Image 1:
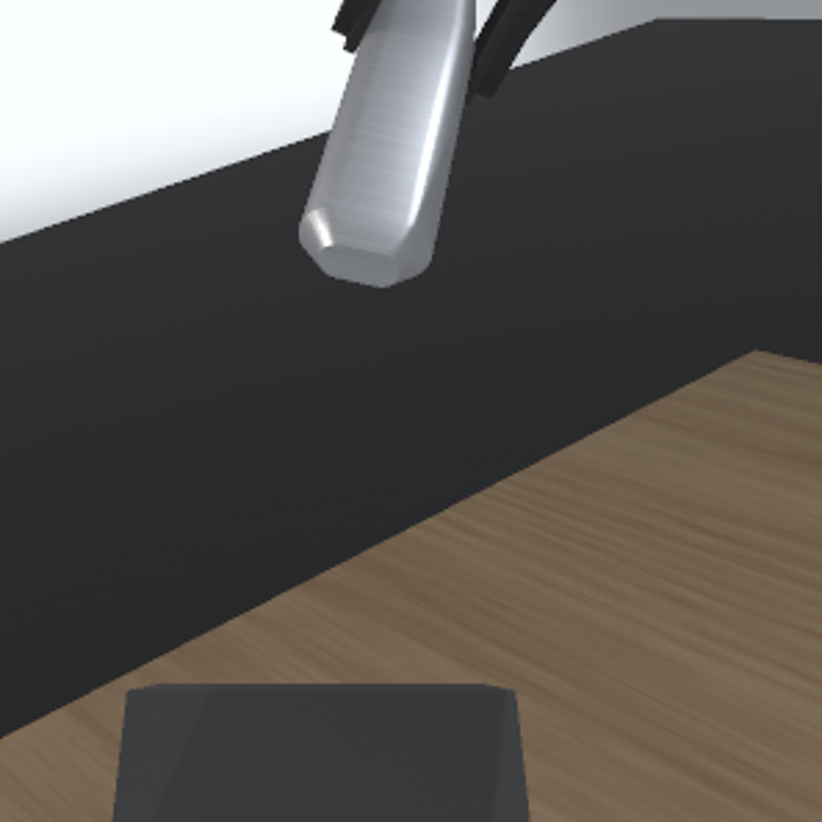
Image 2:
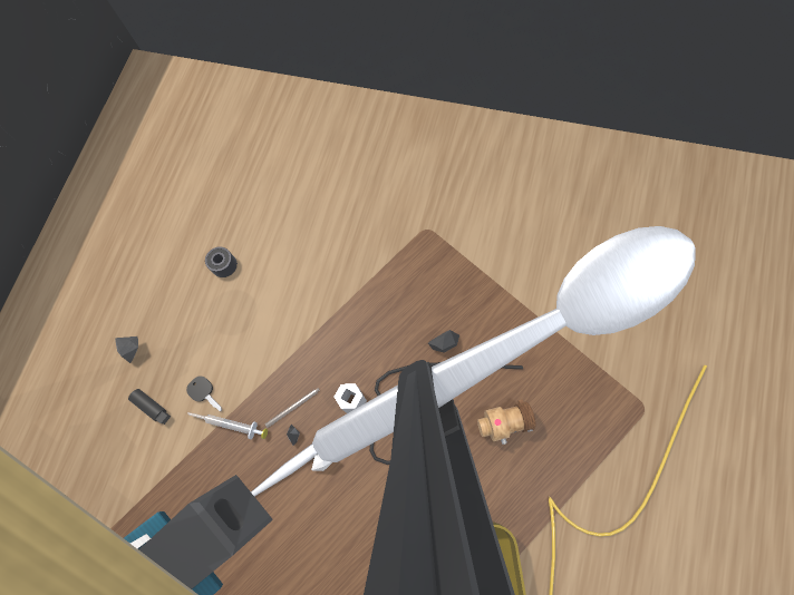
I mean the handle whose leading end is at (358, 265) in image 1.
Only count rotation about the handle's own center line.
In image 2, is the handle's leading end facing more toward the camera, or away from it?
away
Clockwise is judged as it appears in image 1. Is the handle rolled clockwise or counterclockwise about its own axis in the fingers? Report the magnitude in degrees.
counterclockwise, 14 degrees
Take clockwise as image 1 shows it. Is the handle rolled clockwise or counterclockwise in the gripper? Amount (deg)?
counterclockwise, 14 degrees
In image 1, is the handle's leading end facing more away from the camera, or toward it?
toward
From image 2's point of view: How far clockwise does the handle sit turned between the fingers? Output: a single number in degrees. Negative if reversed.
14
